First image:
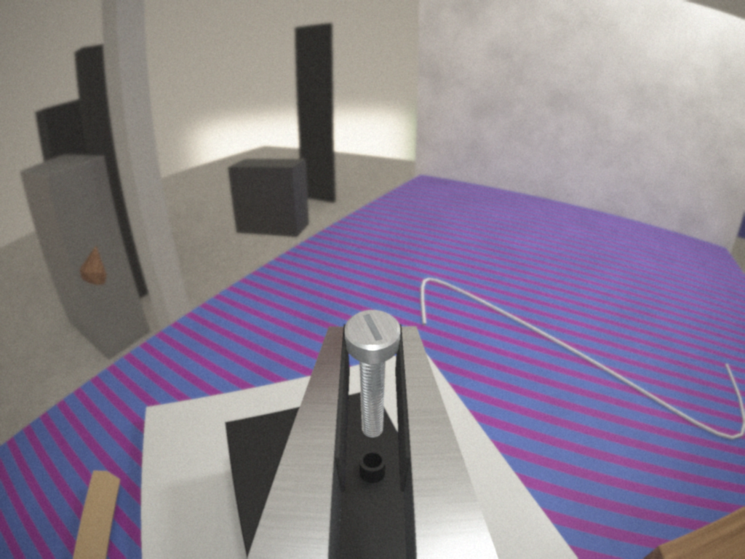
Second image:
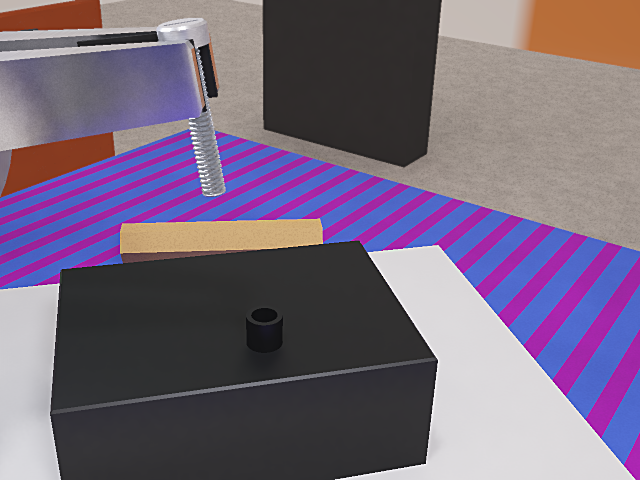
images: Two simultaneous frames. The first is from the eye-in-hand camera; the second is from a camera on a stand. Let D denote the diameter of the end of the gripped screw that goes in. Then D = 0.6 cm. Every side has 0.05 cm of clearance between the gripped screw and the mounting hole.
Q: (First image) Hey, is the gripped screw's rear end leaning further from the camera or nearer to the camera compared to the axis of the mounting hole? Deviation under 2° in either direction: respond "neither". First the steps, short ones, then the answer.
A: If it were straight, the gripped screw would be seen about 38° from end-on
It's seen about 30° from end-on
Its rear end leans 38 - 30 = 8° nearer to the camera, so its tip points further from the camera
=> Nearer
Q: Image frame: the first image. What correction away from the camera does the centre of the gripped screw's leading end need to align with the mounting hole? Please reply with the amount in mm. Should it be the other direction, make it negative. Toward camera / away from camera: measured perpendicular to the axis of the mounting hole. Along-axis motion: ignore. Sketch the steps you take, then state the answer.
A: The first image: tip at (372, 429), mounting hole at (372, 460)
The second image: tip at (214, 192), mounting hole at (264, 315)
Let g be the gap along the axis, d the offset away from the first image's camera, and s the offset to the right in the first image
s ≈ -0.1 mm
In the first image it looks 9.0 mm out along the axis: 0.56 g + 0.83 d = 9.0
In the second image it looks 30.2 mm out along the axis: 0.84 g - 0.09 d - 0.54 s = 30.2
Solving: g = 34.6 mm, d = -12.5 mm
=> 12.5
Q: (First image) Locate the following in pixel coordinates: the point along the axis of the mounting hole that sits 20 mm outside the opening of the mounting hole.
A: (372, 427)
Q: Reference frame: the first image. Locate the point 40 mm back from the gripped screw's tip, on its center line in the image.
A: (372, 332)
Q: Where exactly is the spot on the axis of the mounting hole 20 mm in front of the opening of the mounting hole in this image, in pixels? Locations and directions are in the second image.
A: (264, 248)
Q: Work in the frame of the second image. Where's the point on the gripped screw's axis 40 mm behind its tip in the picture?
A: (182, 29)
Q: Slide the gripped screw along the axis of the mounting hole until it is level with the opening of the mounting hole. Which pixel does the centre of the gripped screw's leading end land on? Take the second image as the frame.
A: (218, 311)
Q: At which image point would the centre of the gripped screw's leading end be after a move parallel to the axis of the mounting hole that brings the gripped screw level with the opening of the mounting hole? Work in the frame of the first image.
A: (372, 488)
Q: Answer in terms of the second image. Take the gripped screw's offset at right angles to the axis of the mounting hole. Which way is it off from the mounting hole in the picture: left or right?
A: Left
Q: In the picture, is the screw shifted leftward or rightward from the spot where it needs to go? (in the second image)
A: It's shifted leftward.
